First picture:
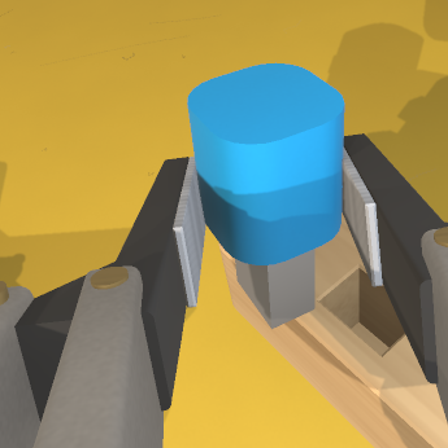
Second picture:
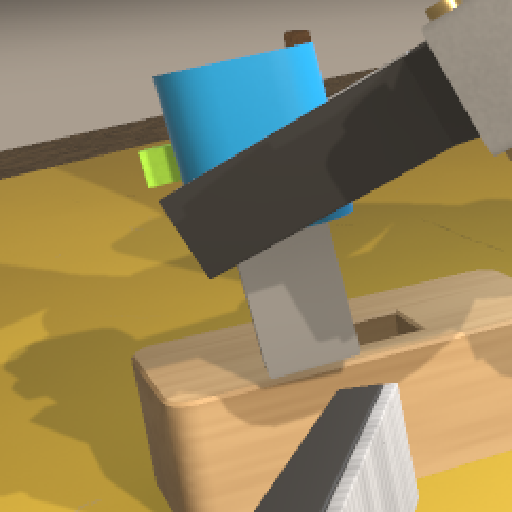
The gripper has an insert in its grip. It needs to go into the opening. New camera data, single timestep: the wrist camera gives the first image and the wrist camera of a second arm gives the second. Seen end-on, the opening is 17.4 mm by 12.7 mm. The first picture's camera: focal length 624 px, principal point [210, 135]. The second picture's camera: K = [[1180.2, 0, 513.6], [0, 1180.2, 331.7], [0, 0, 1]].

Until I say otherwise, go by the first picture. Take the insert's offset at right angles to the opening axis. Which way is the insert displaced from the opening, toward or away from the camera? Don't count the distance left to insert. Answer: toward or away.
away
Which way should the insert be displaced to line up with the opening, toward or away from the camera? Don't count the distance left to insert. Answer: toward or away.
toward
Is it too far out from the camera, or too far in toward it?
Too far out from the camera, 1.7 mm.
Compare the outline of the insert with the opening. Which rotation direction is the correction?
Counterclockwise
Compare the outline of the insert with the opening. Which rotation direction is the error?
Clockwise
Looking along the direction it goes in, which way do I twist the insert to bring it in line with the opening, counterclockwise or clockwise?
Twist it 11° counterclockwise.
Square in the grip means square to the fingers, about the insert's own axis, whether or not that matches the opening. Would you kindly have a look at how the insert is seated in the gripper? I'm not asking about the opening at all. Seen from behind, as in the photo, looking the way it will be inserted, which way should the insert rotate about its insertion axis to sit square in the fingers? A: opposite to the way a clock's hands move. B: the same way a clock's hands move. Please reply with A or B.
B
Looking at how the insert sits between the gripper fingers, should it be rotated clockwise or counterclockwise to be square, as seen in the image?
Clockwise
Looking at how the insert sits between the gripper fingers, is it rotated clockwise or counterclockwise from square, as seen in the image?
Counterclockwise
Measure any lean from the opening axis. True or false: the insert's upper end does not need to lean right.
true
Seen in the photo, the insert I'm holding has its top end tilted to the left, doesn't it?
No
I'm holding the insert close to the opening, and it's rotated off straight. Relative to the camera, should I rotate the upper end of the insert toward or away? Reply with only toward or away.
toward
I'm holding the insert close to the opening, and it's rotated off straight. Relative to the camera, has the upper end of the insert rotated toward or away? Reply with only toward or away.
away
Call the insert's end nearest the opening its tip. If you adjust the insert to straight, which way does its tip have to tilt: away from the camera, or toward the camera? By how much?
Away from the camera, 8 degrees
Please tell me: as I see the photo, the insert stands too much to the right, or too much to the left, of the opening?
Too much to the left
